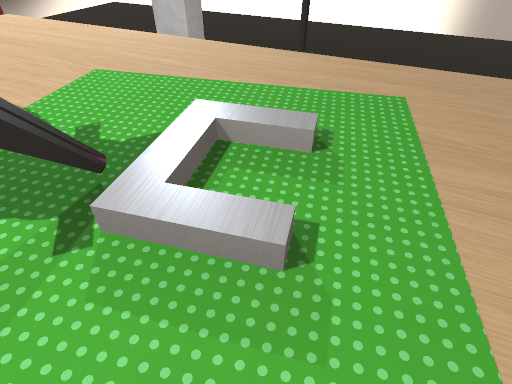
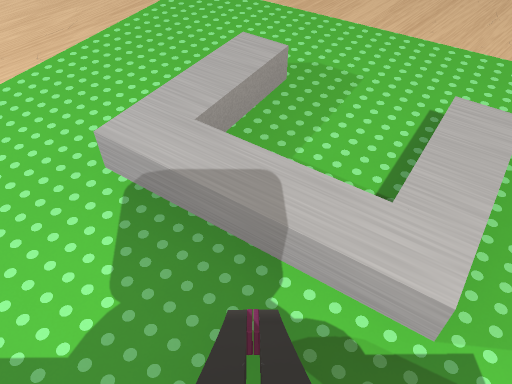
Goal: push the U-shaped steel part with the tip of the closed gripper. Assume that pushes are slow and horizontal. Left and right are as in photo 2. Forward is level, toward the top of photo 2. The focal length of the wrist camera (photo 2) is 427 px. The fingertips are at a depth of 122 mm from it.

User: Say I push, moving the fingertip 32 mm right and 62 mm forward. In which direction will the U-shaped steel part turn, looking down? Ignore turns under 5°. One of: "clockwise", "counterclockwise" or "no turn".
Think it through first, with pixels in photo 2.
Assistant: The push goes from (252, 319) to (335, 172).
In photo 2, it goes mostly up.
The center of mass is at (298, 157).
The push's line passes right of the center of mass.
Pushing up, right of the center of mass, turns it counterclockwise.
Answer: counterclockwise

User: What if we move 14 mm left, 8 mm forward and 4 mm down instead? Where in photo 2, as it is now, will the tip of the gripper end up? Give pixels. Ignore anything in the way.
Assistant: (206, 301)

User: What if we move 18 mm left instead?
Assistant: (188, 319)

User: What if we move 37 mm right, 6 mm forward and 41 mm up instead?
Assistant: (417, 204)
